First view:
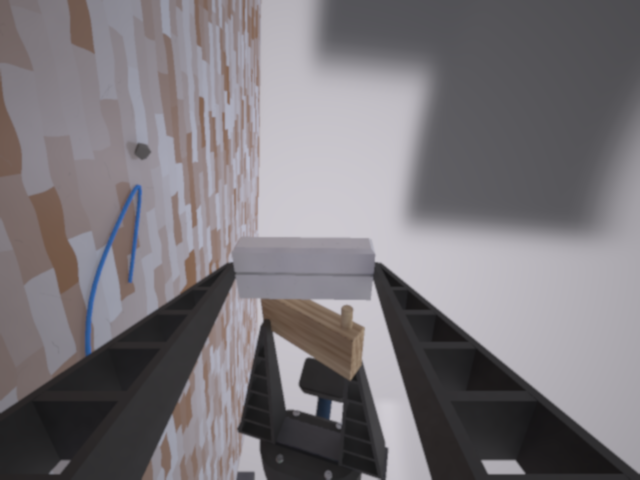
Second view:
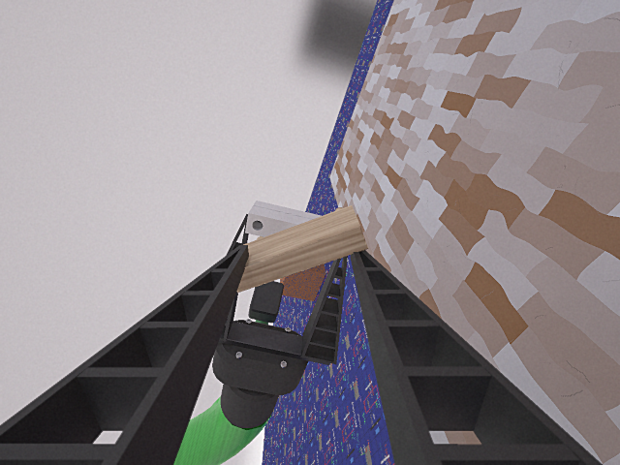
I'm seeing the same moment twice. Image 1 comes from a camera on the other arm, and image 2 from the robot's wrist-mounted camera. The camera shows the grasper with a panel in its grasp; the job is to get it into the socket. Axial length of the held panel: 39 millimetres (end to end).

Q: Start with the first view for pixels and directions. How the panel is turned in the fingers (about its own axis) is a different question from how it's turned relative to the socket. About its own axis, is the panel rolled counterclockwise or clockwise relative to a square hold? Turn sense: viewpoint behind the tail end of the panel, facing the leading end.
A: counterclockwise

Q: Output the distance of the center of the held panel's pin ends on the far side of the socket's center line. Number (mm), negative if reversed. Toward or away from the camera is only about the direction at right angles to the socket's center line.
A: +6.8

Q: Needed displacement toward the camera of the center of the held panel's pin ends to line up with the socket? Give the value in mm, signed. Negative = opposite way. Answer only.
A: +6.8

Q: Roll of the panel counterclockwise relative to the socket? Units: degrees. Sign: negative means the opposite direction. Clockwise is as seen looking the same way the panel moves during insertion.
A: +35

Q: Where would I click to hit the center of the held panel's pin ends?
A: [307, 288]

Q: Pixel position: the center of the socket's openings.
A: [305, 290]

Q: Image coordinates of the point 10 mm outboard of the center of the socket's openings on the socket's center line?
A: [306, 307]

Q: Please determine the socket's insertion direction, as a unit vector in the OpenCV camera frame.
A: [0.00, -0.87, -0.48]

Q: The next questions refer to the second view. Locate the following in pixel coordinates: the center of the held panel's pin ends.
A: [299, 226]

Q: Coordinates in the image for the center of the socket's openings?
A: [297, 234]

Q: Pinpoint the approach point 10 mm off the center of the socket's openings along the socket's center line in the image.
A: [296, 242]

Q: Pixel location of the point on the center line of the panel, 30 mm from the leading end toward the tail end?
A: [296, 251]

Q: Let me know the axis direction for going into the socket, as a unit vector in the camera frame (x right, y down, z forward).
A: [0.01, -0.39, 0.92]

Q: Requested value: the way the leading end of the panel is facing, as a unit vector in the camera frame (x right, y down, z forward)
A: [0.01, -0.39, 0.92]

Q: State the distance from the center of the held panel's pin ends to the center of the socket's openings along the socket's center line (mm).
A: 4.3 mm

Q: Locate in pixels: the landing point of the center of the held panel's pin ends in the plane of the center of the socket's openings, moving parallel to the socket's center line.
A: [300, 223]

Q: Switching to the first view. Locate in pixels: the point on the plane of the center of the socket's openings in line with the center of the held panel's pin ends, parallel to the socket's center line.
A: [307, 281]

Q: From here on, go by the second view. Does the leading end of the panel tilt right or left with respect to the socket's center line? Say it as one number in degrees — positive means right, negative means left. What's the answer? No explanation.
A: 0

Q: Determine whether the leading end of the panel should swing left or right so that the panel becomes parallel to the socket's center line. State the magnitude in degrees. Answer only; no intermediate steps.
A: 0°
